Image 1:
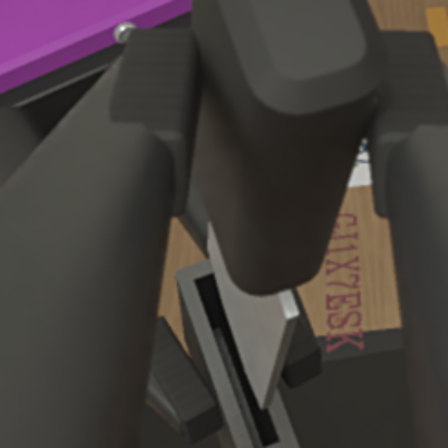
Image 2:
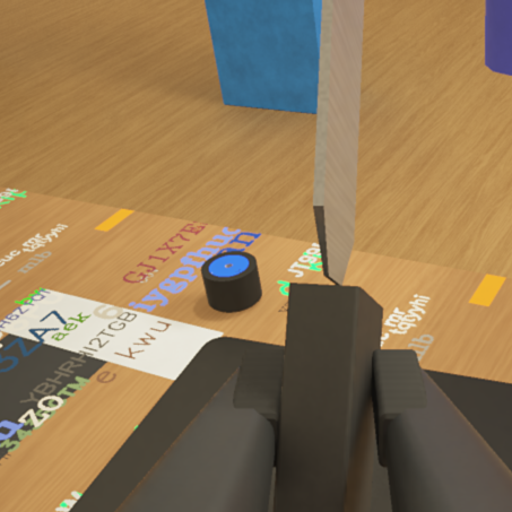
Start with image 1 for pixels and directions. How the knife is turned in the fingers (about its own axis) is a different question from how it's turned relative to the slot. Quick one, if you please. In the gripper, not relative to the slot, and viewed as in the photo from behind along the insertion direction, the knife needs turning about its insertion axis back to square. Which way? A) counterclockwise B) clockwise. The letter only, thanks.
B
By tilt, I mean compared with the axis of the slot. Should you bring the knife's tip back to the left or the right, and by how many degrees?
The right, 2°
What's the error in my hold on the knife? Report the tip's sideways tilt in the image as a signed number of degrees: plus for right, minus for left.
-2°
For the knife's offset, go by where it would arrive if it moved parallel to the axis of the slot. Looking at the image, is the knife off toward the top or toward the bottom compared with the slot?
It's off toward the top of the image.
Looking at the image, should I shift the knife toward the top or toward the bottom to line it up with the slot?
Shift it toward the bottom of the image.
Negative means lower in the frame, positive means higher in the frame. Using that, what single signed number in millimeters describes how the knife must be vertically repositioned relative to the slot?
-2.9 mm
